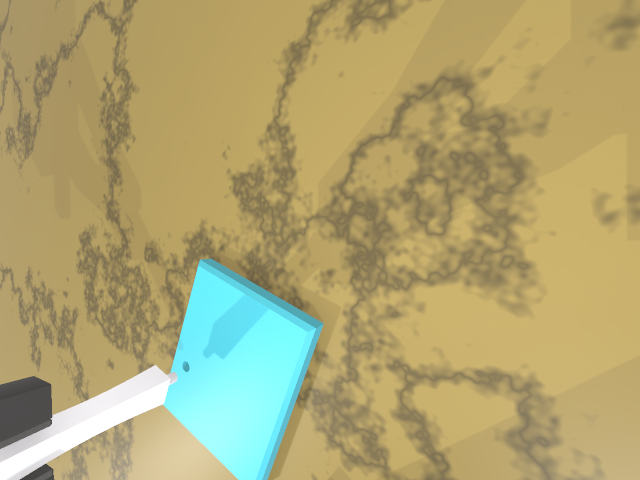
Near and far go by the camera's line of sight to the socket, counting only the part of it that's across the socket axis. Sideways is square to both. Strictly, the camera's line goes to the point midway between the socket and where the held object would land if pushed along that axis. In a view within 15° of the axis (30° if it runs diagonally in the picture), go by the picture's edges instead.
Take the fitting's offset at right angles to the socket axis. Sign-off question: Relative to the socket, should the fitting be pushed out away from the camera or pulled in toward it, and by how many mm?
Out away from the camera, 3.3 mm
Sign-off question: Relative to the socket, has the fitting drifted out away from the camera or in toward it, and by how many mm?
In toward the camera, 3.3 mm
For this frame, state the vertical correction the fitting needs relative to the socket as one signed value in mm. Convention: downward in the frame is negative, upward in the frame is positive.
+1.8 mm
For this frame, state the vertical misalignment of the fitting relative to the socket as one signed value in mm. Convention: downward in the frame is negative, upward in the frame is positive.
-1.8 mm
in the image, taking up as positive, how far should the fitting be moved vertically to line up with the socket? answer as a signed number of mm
+1.8 mm
